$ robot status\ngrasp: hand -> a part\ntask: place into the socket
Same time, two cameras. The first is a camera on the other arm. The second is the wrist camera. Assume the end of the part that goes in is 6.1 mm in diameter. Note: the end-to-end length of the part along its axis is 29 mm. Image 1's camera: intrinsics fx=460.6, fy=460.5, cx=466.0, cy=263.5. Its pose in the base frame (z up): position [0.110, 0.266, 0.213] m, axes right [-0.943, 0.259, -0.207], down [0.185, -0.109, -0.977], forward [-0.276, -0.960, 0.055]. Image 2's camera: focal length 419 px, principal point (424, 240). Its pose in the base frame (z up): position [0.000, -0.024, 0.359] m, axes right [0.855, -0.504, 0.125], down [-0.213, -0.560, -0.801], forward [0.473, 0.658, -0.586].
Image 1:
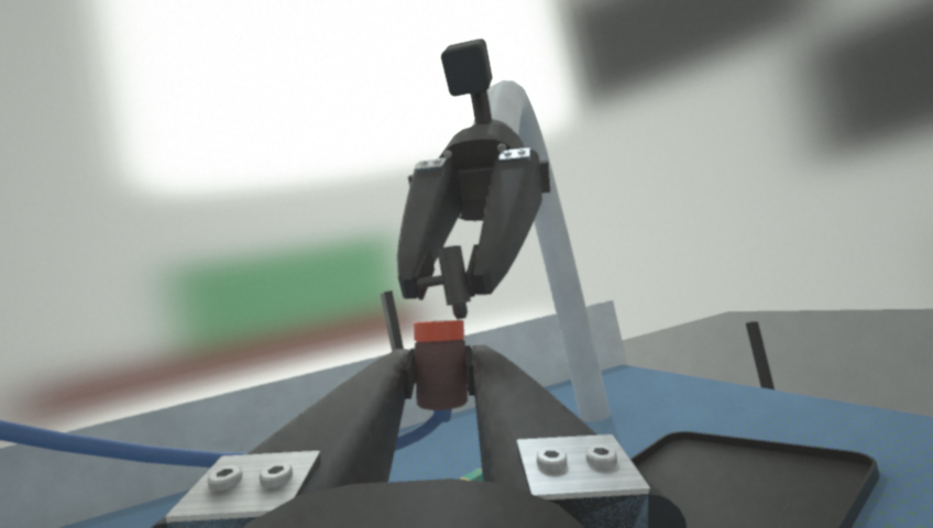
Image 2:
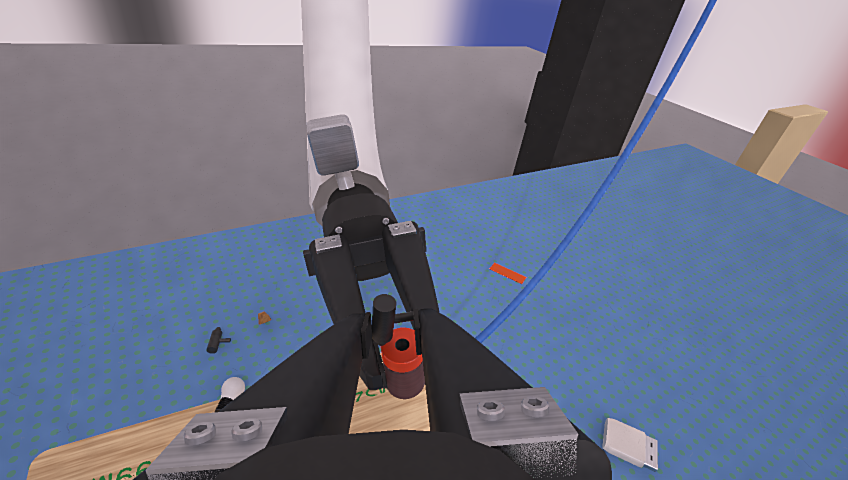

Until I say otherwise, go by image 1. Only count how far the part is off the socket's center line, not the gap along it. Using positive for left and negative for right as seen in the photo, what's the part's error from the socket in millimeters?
-9.1 mm

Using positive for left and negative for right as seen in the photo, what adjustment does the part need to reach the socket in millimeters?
+9.1 mm

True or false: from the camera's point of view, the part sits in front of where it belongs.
True

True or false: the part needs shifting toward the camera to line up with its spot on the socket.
False

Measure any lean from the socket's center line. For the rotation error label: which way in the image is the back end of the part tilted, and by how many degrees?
Left, 7°

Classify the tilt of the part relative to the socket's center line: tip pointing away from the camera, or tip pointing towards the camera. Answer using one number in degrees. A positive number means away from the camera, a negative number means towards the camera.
-2
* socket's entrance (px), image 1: (438, 321)
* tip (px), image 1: (461, 319)
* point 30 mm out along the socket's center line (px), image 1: (435, 247)
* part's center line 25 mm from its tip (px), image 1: (450, 257)
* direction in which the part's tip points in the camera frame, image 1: [0.18, 0.98, -0.13]
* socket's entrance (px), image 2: (402, 344)
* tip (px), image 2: (381, 342)
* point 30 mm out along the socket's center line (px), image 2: (398, 302)
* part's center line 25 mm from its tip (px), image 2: (384, 308)
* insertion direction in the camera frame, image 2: [0.02, 0.75, 0.66]
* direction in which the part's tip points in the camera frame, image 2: [-0.12, 0.75, 0.65]
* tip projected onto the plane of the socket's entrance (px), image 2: (381, 343)
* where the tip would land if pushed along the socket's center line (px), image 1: (461, 320)
